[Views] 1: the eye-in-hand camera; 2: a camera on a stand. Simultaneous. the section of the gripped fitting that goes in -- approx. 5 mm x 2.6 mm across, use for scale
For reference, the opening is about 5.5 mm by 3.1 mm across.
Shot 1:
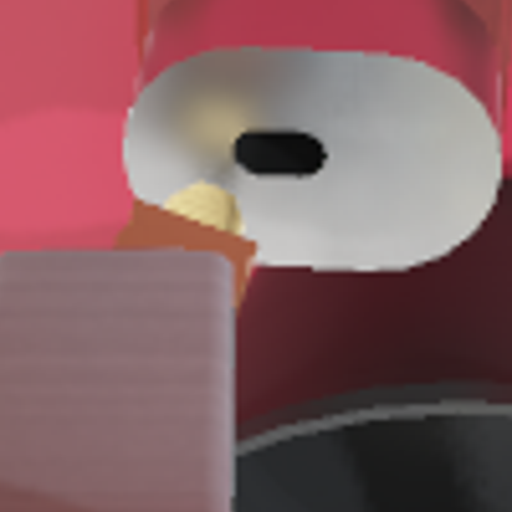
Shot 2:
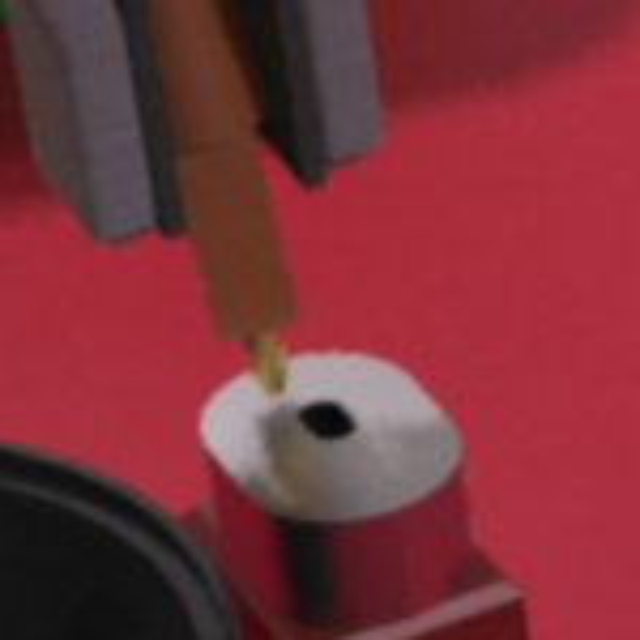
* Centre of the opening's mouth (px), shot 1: x=279, y=154
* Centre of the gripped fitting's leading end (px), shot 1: x=214, y=196
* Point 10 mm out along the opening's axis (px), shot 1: x=264, y=256
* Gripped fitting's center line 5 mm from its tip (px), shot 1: x=190, y=248
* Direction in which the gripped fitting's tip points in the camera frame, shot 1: [0.25, -0.70, 0.67]
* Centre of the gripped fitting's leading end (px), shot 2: x=274, y=387
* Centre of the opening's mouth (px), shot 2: x=327, y=420
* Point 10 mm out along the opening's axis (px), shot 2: x=308, y=301
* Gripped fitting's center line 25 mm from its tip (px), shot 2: x=189, y=69
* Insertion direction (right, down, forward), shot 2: [0.06, 0.86, 0.51]
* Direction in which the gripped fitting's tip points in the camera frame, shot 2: [0.17, 0.90, 0.40]
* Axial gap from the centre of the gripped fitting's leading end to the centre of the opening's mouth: 1.6 mm
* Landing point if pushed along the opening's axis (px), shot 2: x=277, y=406
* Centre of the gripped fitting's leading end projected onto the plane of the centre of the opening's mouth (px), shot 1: x=216, y=181
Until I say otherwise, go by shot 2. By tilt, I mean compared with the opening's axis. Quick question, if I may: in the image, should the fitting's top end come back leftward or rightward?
It should come back 5.2° rightward.
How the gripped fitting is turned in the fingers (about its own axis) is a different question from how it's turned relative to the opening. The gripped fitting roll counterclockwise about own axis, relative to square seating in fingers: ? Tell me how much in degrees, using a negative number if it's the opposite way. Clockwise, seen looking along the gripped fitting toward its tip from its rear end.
-14.1
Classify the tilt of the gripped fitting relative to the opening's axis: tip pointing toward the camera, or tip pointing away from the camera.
Toward
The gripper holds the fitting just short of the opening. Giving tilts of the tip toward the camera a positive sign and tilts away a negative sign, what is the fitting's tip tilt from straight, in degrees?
+8.3°
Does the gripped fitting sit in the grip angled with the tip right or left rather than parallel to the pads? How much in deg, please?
Right, 0.7 degrees
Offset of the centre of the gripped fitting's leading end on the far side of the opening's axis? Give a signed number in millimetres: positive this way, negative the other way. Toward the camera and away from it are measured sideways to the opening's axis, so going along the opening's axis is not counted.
2.9
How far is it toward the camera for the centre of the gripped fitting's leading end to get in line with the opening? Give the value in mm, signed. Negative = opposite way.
2.9
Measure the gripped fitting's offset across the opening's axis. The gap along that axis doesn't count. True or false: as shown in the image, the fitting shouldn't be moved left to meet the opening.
True
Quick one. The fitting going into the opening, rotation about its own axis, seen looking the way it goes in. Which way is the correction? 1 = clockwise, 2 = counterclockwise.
2
